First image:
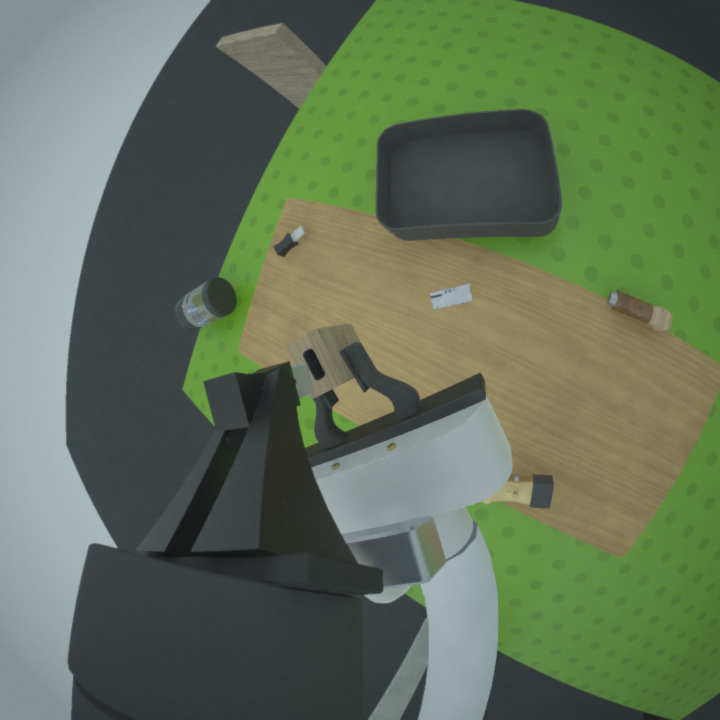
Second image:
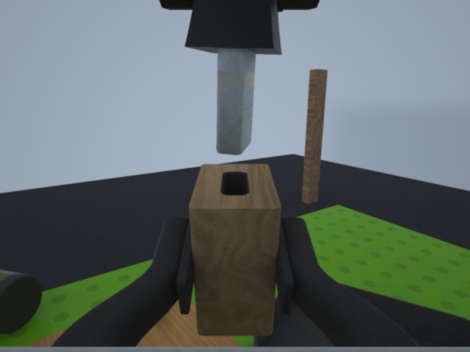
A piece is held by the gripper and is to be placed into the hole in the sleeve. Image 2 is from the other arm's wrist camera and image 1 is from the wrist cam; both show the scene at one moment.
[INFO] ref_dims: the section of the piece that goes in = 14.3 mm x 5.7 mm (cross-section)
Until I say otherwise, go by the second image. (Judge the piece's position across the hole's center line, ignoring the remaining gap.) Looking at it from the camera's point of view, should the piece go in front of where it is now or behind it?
behind

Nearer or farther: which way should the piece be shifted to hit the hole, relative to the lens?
Farther

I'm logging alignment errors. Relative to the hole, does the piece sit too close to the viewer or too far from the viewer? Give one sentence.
It sits too close to the viewer.

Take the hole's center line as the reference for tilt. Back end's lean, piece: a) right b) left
a

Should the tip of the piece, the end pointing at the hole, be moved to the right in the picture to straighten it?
Yes

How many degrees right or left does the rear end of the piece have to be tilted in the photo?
2° left.

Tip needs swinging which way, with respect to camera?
Away from the camera.
